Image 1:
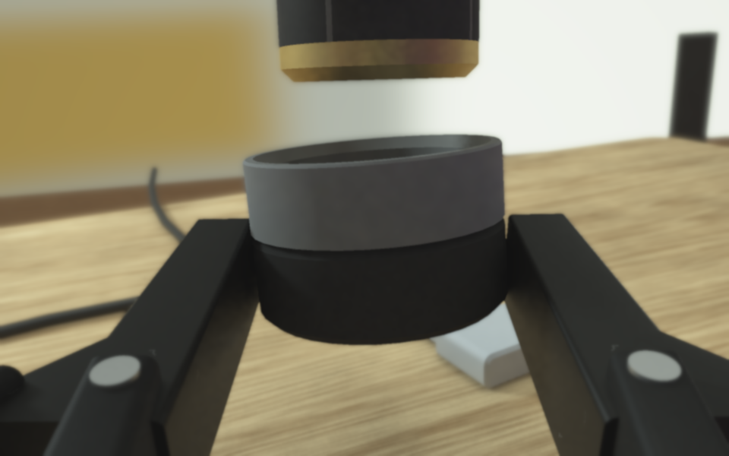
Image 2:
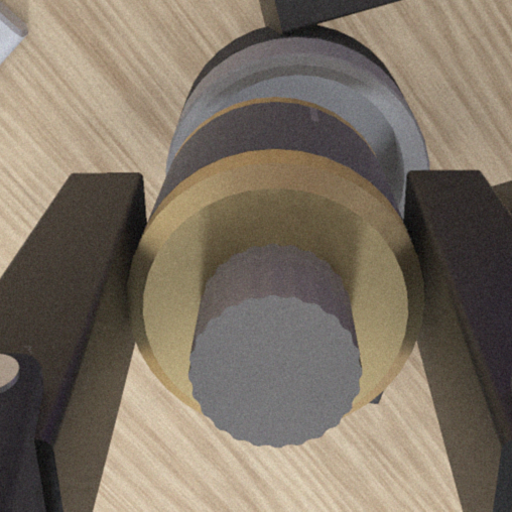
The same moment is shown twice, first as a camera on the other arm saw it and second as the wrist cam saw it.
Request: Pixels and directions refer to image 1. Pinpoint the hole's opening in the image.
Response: (371, 147)
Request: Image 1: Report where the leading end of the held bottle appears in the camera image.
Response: (379, 80)
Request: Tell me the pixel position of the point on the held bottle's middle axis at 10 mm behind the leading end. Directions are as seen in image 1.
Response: (378, 14)
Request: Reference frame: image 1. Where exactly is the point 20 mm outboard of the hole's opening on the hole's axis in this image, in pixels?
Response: (360, 15)
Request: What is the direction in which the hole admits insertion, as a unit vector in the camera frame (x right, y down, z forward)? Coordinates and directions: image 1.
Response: [0.08, 0.97, 0.21]
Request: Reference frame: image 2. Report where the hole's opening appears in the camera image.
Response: (297, 185)
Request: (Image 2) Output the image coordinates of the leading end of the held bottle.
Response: (275, 202)
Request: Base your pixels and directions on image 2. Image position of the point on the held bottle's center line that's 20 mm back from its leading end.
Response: (275, 257)
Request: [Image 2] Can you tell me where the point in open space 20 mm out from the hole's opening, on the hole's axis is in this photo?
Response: (301, 239)
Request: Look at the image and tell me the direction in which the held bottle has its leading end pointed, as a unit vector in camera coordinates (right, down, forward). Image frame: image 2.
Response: [0.02, -0.34, 0.94]
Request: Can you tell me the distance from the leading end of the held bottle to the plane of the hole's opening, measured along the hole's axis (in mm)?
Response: 10
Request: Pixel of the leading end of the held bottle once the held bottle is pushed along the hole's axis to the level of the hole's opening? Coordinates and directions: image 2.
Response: (275, 177)
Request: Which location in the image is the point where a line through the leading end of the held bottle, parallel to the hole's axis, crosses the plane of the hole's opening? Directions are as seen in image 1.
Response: (384, 144)
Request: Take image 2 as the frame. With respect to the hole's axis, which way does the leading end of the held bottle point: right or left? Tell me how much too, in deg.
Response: 0°
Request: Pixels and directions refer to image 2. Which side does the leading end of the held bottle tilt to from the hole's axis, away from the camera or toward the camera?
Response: Away
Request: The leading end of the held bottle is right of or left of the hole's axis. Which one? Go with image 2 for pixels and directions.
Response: Left
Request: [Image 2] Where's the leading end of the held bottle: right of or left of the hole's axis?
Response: Left
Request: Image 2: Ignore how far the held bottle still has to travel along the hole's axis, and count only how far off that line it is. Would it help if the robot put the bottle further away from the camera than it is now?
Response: Yes
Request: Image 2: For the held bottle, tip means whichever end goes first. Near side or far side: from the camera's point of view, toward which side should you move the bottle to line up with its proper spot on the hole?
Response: Far side
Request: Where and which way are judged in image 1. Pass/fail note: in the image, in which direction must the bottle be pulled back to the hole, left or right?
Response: Left
